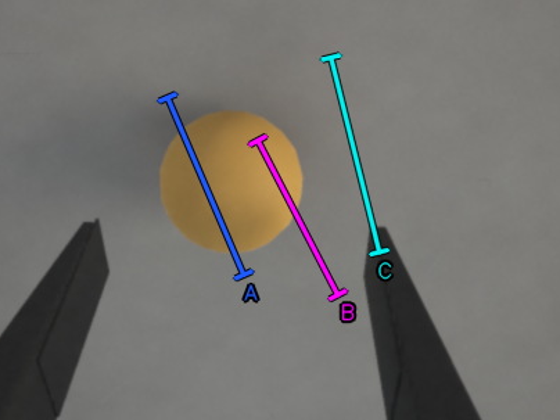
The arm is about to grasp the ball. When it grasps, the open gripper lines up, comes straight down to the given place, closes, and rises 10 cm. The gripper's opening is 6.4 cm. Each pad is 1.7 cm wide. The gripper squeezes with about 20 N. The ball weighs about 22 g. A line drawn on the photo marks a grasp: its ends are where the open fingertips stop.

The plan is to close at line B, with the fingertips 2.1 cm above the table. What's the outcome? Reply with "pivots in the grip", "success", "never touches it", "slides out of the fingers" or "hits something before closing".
hits something before closing
